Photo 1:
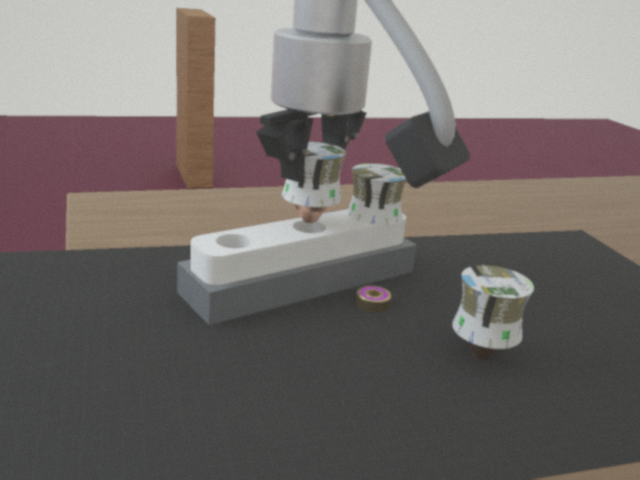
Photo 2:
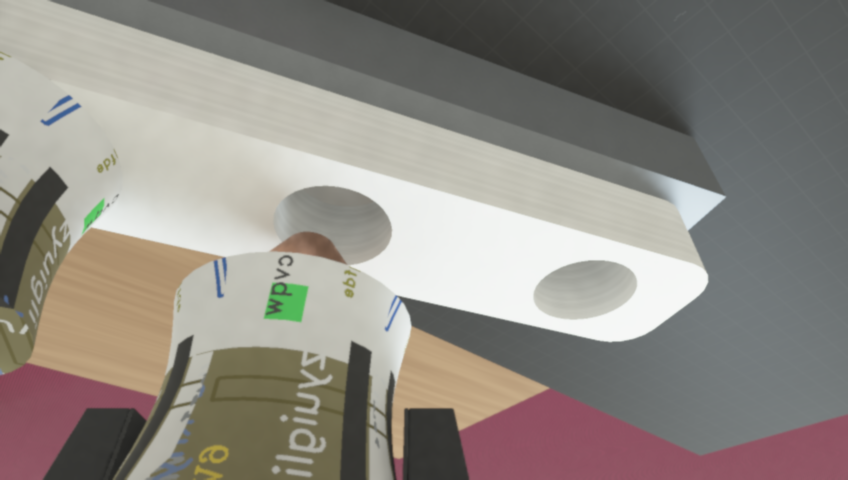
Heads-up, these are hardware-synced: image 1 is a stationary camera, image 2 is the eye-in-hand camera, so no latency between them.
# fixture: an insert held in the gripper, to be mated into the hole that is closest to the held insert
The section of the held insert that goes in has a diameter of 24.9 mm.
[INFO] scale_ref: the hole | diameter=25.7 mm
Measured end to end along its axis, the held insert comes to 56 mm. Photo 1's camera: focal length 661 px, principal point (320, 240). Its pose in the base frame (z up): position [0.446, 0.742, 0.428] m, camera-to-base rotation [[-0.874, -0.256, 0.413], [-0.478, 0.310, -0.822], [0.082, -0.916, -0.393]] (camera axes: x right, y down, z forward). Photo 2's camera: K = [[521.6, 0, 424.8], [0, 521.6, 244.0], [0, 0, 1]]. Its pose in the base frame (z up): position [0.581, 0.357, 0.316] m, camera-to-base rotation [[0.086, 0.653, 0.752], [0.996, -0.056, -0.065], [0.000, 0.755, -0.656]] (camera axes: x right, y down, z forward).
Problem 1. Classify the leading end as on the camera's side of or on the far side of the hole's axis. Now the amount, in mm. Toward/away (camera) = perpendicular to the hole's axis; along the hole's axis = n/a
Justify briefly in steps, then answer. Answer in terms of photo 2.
Photo 2: leading end at (310, 247), hole at (333, 229)
Photo 1: leading end at (309, 220), hole at (309, 226)
Let g be the gap along the axis, d the offset away from photo 2's camera, and s the offset to the right in photo 2
s ≈ -4.1 mm
In photo 2 it looks 4.8 mm out along the axis: 0.75 g + 0.67 d + 0.02 s = 4.8
In photo 1 it looks -0.1 mm across the axis (right is positive): -0.68 d - 0.74 s = -0.1
Solving: g = 2.4 mm, d = 4.6 mm
Answer: far side, 4.6 mm
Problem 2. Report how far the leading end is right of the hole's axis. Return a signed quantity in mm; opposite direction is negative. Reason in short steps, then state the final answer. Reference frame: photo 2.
Leading end at (310, 247), hole at (333, 229)
Gap along the axis ≈ 2.4 mm
Pushed straight in, it lands at (312, 239)
Its miss has a component of 18.9 px left
Scale that way ≈ 4.62 px/mm
Offset = 18.9 / 4.62 = 4.1 mm
Answer: -4.1
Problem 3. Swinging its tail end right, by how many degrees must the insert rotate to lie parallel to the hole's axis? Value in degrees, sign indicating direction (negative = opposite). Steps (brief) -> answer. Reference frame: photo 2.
Leading end at (310, 247)
30 mm back along its center line: (287, 372)
If it were straight, that would be at (287, 372)
The difference has a component of 0.2 px right
At about 5.62 px/mm, that's 0.2 / 5.62 = 0.0 mm
Its tail end leans asin(0.0 / 30) = 0° that way
Answer: 0
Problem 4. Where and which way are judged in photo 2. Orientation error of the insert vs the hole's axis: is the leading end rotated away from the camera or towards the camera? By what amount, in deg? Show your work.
If it were straight, the insert would be seen about 51° from end-on
It's seen about 51° from end-on
Its tail end leans 51 - 51 = 0°
Answer: 0°
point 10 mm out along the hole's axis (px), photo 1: (310, 214)
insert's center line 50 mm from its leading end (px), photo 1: (314, 157)
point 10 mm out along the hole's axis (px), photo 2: (327, 264)
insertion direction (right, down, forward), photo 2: [0.00, -0.76, 0.66]
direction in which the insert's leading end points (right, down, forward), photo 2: [0.00, -0.76, 0.65]
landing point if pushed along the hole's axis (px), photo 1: (309, 223)
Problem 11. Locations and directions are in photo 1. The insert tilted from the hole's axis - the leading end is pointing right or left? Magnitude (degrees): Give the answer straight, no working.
0°
